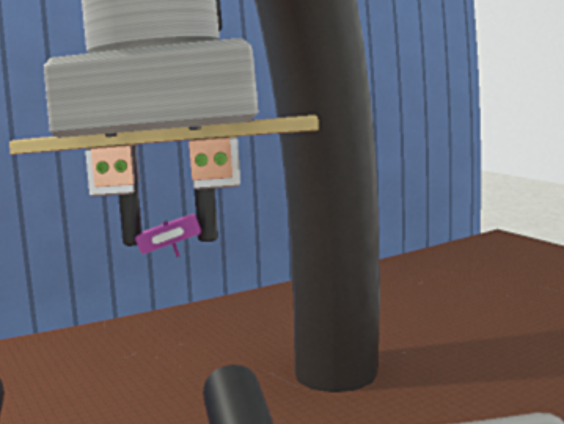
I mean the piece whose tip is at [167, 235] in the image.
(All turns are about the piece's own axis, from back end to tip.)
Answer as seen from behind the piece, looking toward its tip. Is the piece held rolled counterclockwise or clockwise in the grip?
Clockwise
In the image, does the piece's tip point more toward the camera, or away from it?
Toward
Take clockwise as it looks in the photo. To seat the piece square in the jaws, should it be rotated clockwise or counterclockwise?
Clockwise
